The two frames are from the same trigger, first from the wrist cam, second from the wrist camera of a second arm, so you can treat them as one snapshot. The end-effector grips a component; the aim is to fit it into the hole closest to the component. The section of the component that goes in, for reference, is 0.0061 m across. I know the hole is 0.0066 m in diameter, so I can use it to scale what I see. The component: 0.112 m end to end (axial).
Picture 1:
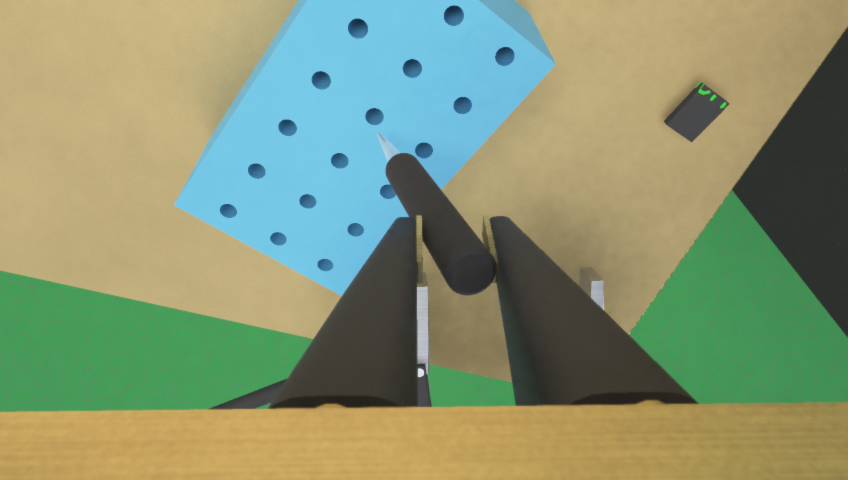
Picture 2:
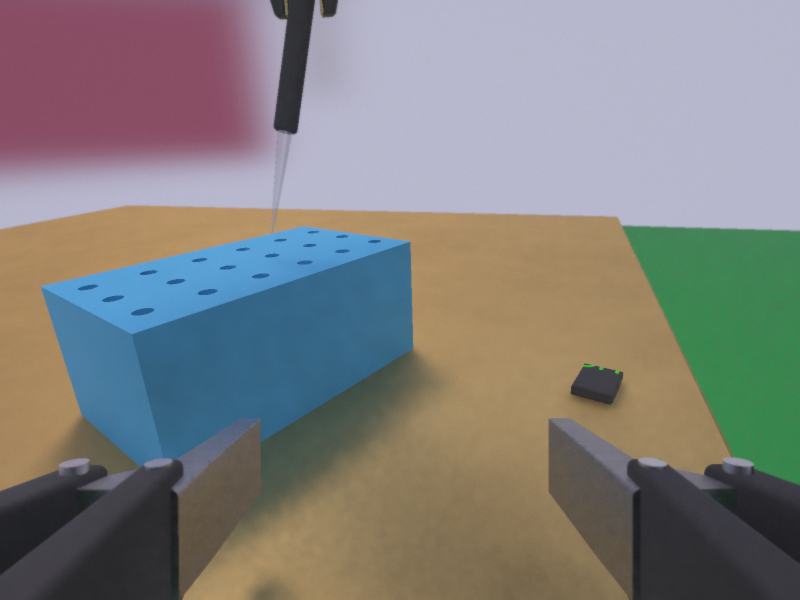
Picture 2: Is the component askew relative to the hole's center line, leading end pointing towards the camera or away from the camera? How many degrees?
9° towards

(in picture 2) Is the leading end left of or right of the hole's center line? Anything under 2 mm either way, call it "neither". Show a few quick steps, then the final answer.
Leading end at (272, 232), hole at (272, 255)
Gap along the axis ≈ 10.8 mm
Pushed straight in, it lands at (275, 256)
Its miss has a component of 3.0 px right
Scale that way ≈ 2.31 px/mm
Offset = 3.0 / 2.31 = 1.3 mm
Answer: neither

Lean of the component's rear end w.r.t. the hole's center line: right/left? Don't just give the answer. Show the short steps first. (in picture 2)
Leading end at (272, 232)
50 mm back along its center line: (287, 114)
If it were straight, that would be at (255, 109)
The difference has a component of 31.4 px right
At about 2.49 px/mm, that's 31.4 / 2.49 = 12.6 mm
Its rear end leans asin(12.6 / 50) = 15° that way, so its leading end points left
Answer: right

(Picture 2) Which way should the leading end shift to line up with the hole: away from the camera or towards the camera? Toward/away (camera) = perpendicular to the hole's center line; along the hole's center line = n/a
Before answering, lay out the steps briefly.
Picture 2: leading end at (272, 232), hole at (272, 255)
Picture 1: leading end at (378, 133), hole at (374, 116)
Let g be the gap along the axis, d the offset away from picture 2's camera, and s the offset to the right in picture 2
s ≈ 1.3 mm
In picture 2 it looks 10.1 mm out along the axis: 0.97 g + 0.24 d = 10.1
In picture 1 it looks 5.6 mm out along the axis: 0.43 g - 0.83 d - 0.37 s = 5.6
Solving: g = 10.8 mm, d = -1.7 mm
Answer: away
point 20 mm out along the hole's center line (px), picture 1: (372, 142)
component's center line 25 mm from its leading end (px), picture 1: (391, 152)
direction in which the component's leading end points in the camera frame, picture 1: [-0.22, -0.38, 0.90]
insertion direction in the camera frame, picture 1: [-0.02, -0.58, 0.81]
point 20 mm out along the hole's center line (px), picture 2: (266, 210)
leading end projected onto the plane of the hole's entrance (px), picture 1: (379, 120)

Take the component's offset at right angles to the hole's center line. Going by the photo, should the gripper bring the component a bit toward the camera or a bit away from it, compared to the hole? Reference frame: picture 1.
A bit toward the camera, 1.1 mm.

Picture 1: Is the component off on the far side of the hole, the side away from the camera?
Yes
